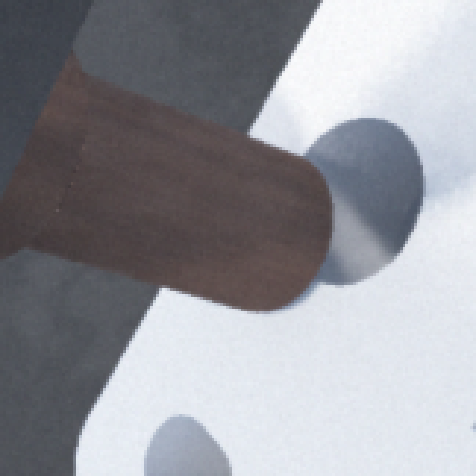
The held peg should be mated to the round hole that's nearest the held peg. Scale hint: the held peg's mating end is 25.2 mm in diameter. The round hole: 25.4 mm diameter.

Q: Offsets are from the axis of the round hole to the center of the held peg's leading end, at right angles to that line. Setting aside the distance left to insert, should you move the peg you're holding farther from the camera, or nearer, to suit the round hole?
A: Nearer

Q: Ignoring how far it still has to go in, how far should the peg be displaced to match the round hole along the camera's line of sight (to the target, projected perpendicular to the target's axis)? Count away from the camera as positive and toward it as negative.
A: -10.5 mm

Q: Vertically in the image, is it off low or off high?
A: Low
